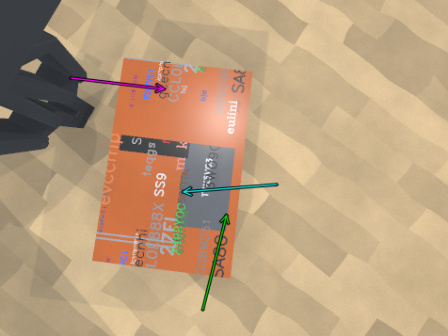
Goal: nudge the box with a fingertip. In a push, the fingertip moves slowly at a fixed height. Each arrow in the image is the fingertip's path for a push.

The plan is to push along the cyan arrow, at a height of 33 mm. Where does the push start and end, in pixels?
From [276, 184] to [183, 191]

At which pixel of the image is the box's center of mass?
[177, 162]

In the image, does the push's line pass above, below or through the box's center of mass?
Below it

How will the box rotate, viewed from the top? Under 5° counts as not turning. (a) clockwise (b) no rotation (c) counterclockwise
a
